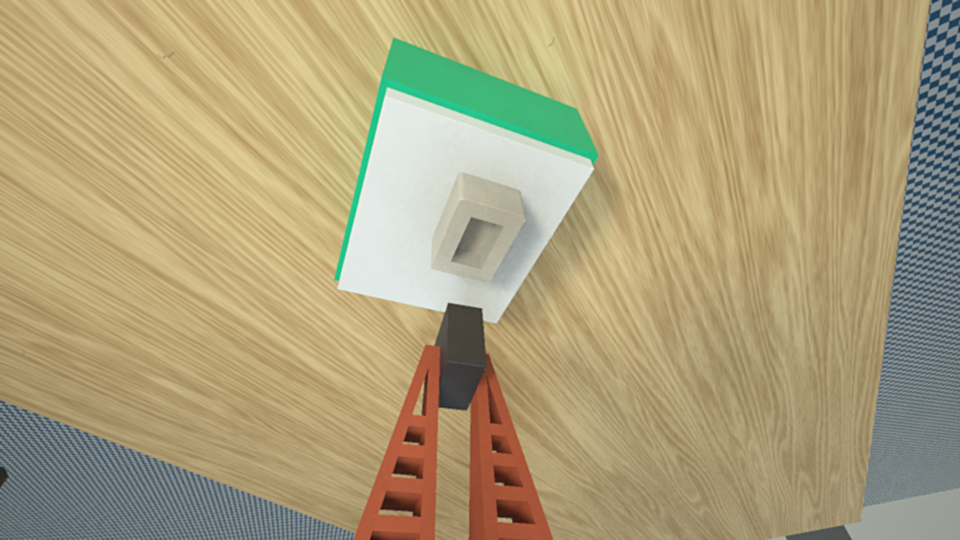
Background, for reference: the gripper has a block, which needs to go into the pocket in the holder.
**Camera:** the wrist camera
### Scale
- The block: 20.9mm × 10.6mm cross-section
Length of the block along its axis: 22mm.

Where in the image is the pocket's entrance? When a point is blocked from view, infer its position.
(476, 244)
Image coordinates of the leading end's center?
(456, 328)
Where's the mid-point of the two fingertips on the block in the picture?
(455, 353)
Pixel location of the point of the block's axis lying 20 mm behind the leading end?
(457, 380)
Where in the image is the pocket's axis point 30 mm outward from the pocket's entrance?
(479, 302)
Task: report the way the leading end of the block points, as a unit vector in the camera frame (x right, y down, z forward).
[-0.06, -0.64, 0.77]
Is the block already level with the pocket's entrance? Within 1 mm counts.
no
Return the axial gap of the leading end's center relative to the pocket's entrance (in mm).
42 mm
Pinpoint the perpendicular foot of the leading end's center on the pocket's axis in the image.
(481, 331)
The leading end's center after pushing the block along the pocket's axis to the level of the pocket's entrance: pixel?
(456, 241)
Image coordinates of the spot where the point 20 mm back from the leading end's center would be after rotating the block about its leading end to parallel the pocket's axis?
(457, 383)
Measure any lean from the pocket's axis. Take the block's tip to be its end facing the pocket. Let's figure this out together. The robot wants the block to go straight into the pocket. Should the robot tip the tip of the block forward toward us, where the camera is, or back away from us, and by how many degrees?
Forward toward us, 4 degrees.
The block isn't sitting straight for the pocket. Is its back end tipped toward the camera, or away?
Toward
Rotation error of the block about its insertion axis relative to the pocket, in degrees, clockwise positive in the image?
-6
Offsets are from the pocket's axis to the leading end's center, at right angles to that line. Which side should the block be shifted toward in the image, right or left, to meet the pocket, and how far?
Right, 8 mm
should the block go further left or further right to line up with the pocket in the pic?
further right
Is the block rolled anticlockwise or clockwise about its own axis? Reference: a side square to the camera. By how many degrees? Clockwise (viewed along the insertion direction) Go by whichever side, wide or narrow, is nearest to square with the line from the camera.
clockwise, 14°
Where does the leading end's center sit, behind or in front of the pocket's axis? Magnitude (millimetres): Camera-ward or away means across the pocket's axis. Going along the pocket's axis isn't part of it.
in front, 2 mm
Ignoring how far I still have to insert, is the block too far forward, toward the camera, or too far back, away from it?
It's too far forward.
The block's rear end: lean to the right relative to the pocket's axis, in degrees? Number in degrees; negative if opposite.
0
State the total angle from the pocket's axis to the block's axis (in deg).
4°
